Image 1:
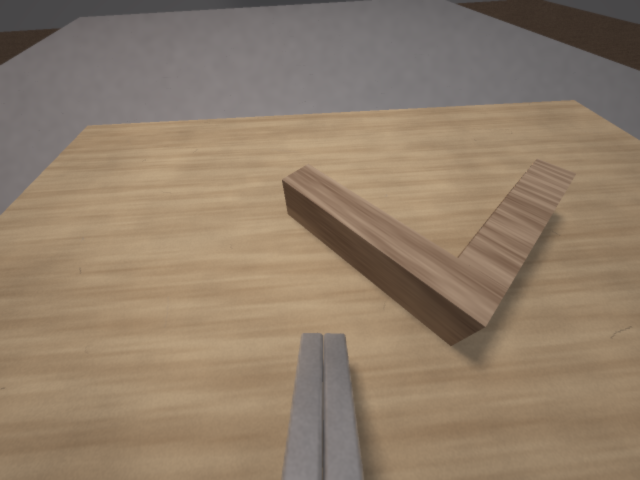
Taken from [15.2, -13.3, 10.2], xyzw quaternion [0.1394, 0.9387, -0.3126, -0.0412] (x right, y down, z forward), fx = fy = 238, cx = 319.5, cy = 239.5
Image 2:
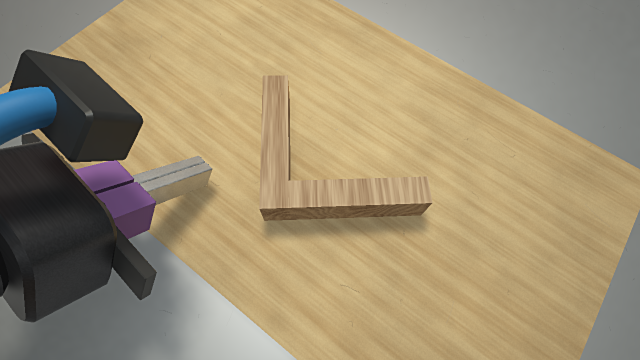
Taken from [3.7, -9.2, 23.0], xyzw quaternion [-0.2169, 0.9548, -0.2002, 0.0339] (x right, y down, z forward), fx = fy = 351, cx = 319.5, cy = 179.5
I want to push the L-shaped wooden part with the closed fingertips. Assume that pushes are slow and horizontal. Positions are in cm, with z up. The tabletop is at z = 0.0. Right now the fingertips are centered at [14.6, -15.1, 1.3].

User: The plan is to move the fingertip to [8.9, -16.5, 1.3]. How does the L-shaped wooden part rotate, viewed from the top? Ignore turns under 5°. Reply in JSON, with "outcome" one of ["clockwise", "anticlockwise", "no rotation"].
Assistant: {"outcome": "anticlockwise"}
